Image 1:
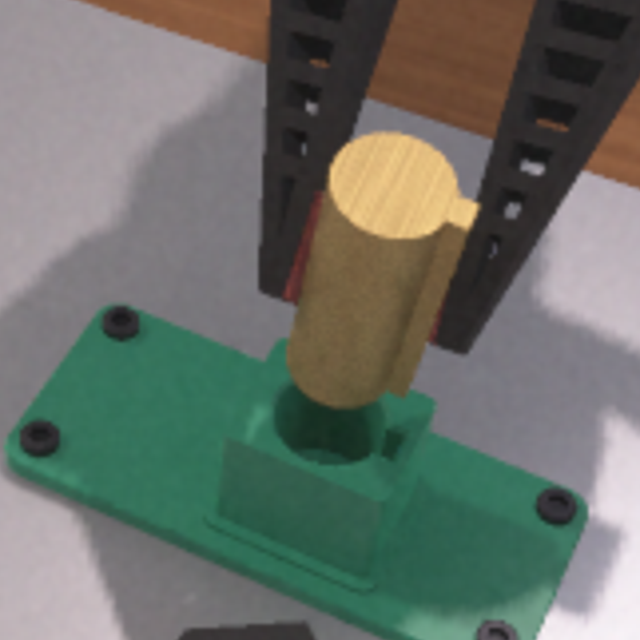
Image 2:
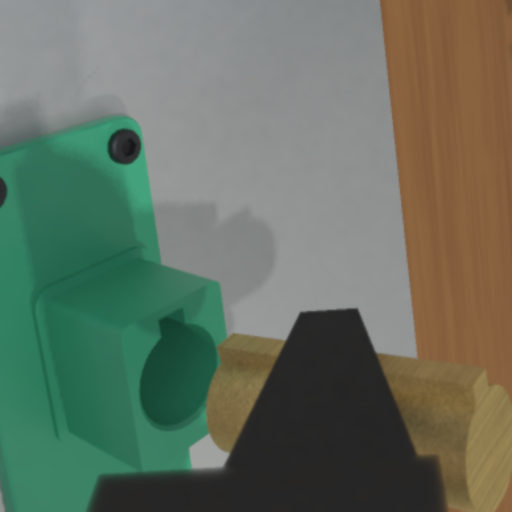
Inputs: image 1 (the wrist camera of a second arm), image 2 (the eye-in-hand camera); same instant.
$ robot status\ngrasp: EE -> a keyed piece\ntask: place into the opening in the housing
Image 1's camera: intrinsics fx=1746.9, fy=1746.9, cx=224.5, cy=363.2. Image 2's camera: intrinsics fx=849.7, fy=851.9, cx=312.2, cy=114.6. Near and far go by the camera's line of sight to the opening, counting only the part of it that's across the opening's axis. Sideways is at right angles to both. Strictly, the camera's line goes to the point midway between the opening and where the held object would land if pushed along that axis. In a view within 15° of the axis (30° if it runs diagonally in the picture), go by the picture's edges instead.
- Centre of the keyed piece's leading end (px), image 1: (341, 359)
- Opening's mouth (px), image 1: (330, 416)
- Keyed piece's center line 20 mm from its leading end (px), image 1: (363, 286)
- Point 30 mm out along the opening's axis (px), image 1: (354, 288)
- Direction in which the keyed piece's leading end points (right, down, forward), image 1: [-0.09, 0.50, 0.86]
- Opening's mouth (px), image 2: (182, 375)
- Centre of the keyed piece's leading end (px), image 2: (240, 399)
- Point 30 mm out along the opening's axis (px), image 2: (313, 430)
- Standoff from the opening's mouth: 14 mm
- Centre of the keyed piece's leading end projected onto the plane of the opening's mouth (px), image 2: (182, 375)
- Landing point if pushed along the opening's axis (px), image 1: (330, 416)
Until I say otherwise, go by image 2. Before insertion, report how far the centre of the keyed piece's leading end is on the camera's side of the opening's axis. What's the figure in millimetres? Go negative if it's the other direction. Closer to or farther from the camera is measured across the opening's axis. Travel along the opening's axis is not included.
0
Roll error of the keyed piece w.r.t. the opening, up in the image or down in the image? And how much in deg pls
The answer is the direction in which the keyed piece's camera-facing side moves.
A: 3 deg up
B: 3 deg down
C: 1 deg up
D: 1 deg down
B
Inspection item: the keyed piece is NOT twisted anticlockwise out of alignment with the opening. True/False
False
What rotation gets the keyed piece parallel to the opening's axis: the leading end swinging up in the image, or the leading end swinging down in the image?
Up
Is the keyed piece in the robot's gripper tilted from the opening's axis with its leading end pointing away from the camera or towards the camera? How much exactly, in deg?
1 deg towards
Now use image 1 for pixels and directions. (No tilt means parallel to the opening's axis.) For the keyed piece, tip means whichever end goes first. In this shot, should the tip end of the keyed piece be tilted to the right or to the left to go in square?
It should be tilted to the right.
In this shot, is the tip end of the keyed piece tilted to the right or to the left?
It's tilted to the left.
